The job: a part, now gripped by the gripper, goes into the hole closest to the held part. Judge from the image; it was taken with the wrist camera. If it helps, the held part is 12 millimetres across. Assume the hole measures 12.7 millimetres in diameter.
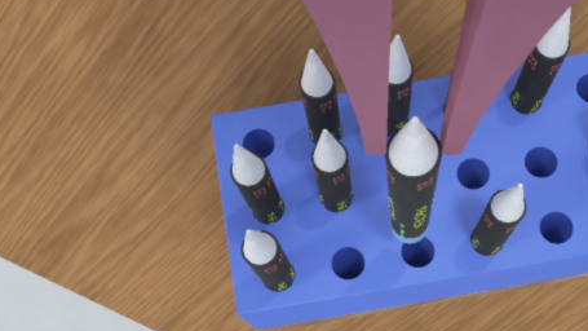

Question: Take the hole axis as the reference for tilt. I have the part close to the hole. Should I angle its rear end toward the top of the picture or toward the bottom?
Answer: Top
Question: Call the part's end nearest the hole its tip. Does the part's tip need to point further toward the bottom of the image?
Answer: Yes
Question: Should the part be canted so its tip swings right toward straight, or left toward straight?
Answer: Left
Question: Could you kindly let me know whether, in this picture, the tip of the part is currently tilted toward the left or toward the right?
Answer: The tip is tilted toward the right.
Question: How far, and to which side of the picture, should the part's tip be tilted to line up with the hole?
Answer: 2° to the left
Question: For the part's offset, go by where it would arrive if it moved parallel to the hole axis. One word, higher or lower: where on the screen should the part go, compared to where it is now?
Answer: lower
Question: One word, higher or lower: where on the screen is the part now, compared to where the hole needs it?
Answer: higher
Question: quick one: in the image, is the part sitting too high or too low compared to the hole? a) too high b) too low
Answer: a
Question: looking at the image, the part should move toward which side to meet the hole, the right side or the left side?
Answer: the right side
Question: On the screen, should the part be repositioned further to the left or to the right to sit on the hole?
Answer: It should be repositioned further to the right.
